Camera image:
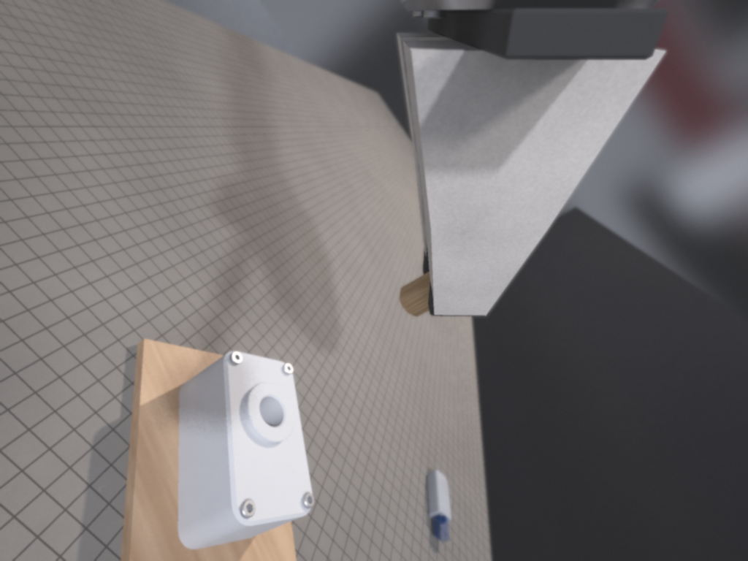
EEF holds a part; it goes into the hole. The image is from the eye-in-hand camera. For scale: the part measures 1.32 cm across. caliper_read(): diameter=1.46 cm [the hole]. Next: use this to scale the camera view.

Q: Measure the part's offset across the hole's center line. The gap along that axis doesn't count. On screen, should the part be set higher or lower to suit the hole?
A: lower
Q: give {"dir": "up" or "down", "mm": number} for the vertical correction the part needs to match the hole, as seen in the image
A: {"dir": "down", "mm": 10.2}
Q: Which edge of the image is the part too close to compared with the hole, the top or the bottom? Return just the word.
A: top
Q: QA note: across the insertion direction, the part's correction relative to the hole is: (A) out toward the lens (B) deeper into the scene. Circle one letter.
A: A
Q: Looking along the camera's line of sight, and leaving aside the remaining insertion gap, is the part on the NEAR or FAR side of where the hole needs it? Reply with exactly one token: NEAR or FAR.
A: FAR
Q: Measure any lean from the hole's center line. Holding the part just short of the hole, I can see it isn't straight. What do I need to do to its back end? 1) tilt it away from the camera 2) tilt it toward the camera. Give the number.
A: 1
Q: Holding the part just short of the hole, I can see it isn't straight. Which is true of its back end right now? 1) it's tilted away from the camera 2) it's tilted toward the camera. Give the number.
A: 2
